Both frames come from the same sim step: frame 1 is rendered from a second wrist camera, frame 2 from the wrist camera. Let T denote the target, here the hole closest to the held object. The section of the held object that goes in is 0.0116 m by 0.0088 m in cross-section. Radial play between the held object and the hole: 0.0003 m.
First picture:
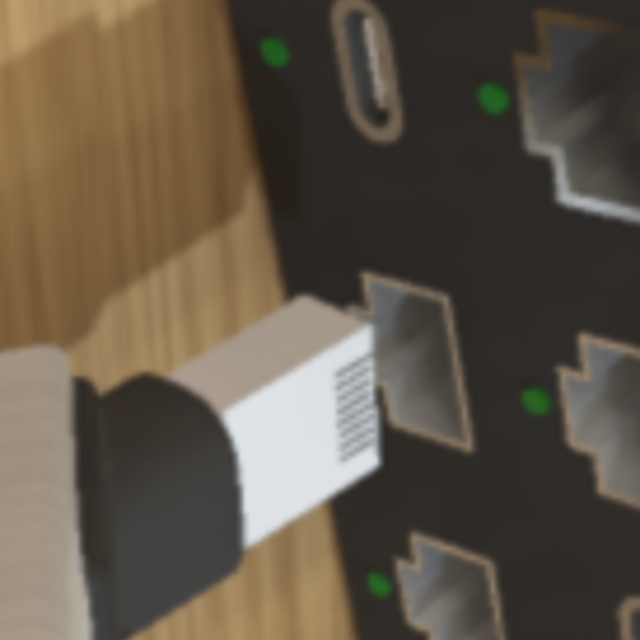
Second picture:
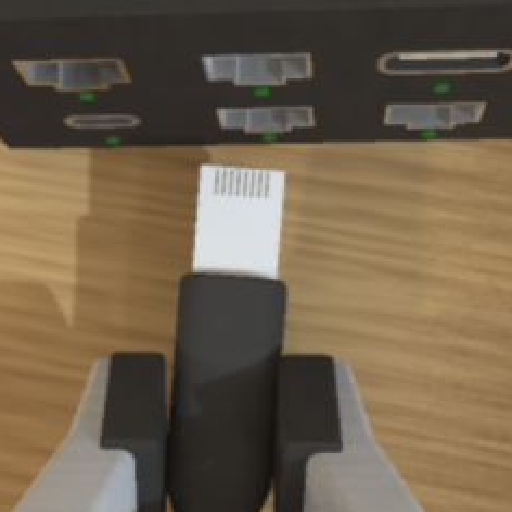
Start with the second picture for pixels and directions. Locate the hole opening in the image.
[265, 117]
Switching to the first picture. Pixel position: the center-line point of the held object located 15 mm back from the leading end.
[189, 472]
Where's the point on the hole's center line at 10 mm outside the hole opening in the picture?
[326, 432]
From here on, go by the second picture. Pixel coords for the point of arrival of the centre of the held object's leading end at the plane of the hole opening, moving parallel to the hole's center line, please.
[243, 117]
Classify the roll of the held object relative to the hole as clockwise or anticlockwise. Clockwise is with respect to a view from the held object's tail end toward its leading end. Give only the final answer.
clockwise
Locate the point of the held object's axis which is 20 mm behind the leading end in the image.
[231, 315]
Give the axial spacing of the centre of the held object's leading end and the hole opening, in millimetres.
7.7 mm
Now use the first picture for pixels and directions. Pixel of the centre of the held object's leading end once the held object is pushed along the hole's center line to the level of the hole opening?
[414, 325]
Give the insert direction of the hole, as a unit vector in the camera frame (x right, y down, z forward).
[0.73, -0.57, 0.37]
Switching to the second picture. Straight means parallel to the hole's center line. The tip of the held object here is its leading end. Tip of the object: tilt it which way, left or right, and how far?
4.3° to the left
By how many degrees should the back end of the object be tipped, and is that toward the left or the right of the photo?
4.3°, toward the right.
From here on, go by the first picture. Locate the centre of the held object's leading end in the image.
[343, 379]
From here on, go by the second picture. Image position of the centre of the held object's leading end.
[242, 172]
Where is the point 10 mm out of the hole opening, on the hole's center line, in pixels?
[265, 189]
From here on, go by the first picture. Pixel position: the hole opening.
[418, 362]
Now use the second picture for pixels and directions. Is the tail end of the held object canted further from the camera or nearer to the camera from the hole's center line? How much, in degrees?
further, 2.7°
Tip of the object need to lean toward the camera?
No
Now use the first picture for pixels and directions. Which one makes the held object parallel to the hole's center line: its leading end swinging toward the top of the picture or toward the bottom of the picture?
up
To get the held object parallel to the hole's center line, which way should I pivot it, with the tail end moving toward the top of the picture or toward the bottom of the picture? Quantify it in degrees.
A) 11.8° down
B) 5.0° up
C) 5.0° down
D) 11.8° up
C
